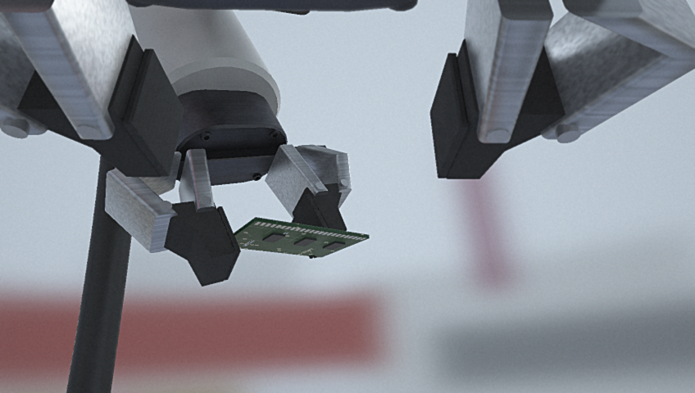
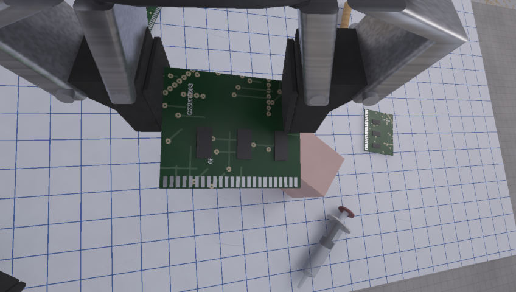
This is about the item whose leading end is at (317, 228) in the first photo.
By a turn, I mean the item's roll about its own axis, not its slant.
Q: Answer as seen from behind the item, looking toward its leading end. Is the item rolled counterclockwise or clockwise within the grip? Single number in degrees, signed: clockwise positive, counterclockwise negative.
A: -18
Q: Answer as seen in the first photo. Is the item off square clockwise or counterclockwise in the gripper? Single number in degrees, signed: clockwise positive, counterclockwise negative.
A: +18
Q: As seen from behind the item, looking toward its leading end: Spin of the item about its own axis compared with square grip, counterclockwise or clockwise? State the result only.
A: Counterclockwise
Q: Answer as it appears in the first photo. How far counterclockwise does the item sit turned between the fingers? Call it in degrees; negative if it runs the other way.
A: -18
